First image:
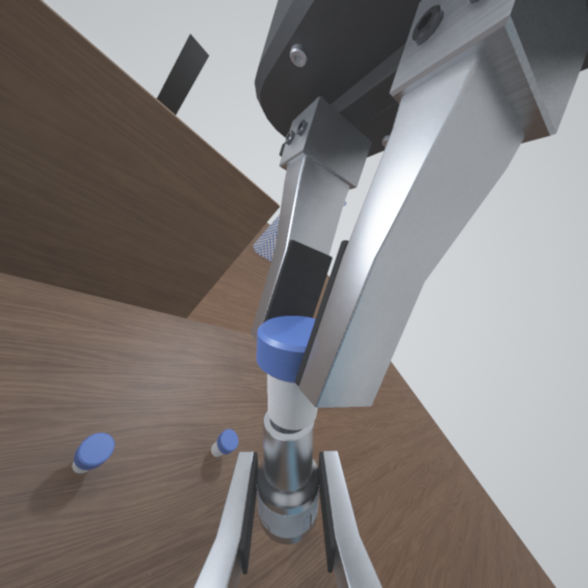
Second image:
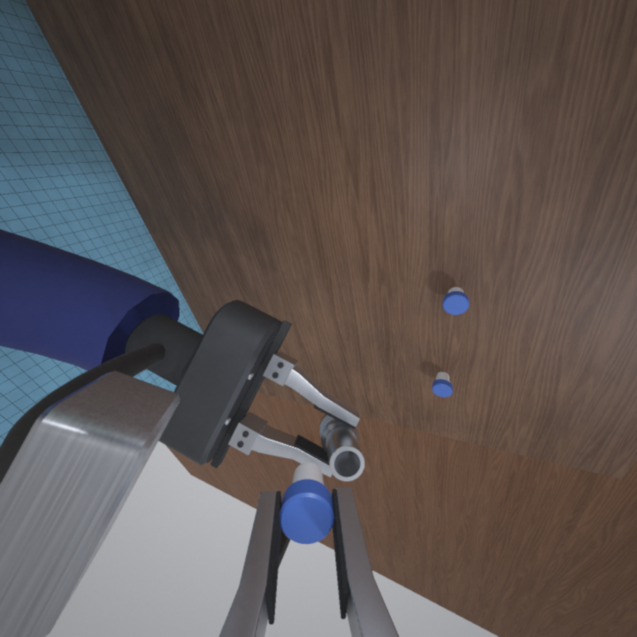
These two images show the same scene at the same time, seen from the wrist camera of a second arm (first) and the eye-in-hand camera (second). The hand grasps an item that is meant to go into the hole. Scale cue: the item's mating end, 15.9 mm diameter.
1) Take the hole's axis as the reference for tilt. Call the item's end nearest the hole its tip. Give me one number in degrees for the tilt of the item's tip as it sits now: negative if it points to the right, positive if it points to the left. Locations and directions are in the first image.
+4°
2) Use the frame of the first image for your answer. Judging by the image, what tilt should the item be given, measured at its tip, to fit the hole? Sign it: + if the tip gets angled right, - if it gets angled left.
4°
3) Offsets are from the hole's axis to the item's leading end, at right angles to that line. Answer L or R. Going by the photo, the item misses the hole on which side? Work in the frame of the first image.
R
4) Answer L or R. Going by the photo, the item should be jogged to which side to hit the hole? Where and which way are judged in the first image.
L
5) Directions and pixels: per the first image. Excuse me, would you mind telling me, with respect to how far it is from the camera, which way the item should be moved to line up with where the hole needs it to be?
Farther from the camera
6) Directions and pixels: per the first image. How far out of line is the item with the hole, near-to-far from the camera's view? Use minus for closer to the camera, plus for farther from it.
-27.2 mm
